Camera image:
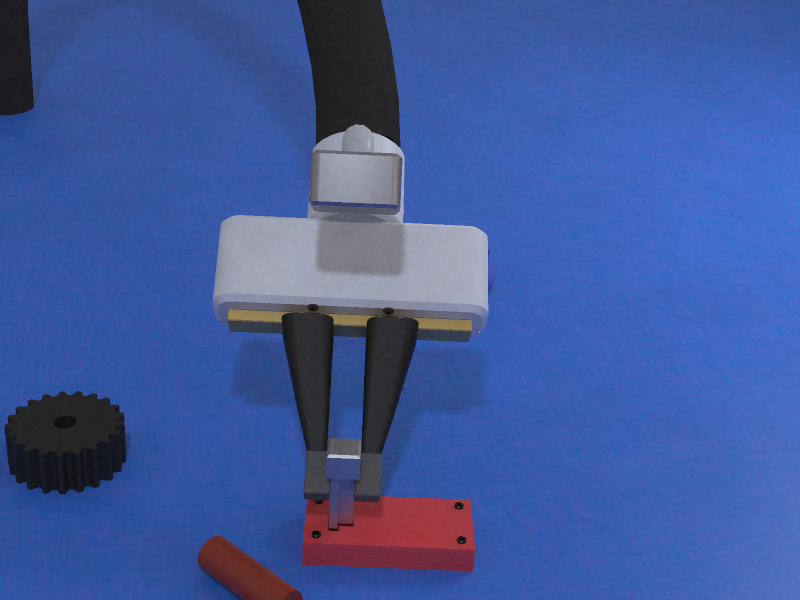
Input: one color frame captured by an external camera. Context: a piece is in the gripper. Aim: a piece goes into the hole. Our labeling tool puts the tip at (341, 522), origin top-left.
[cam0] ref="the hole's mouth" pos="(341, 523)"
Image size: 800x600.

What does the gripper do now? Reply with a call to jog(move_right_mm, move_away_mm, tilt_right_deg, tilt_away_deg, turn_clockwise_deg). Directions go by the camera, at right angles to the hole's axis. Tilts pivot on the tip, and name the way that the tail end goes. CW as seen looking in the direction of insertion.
jog(0.1, -0.2, 0, 0, 0)
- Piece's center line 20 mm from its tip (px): (342, 485)
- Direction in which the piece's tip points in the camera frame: [-0.05, 0.88, 0.47]
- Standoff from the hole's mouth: 0.2 mm
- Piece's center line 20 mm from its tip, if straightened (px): (342, 485)
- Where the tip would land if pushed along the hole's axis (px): (340, 522)
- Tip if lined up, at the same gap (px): (341, 522)
